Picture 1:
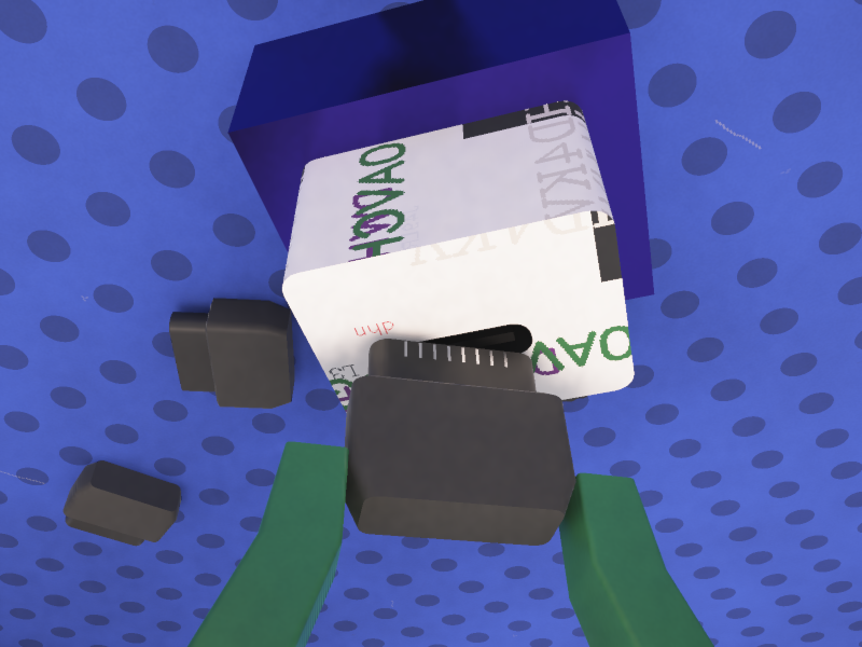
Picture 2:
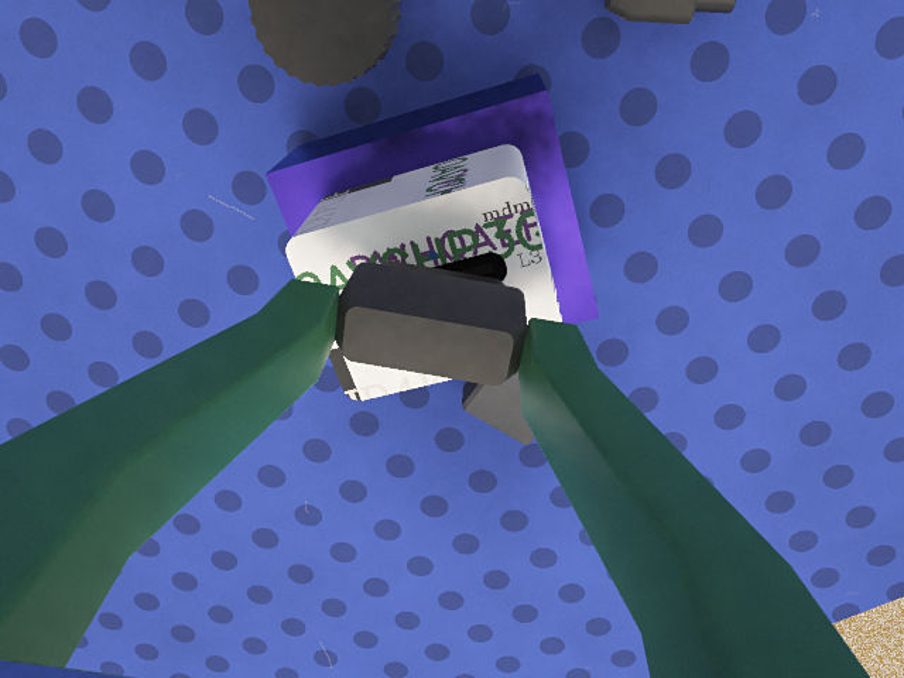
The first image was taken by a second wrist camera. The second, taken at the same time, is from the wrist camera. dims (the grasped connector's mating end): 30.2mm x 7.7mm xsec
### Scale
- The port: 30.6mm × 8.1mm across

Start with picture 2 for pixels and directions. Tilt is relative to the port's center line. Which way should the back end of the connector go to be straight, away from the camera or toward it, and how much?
Away from the camera, 2 degrees.
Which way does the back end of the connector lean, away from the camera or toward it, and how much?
Toward the camera, 2 degrees.
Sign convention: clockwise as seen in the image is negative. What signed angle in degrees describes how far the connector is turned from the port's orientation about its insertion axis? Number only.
-26
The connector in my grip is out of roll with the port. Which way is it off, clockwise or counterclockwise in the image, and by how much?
Clockwise, by 26°.
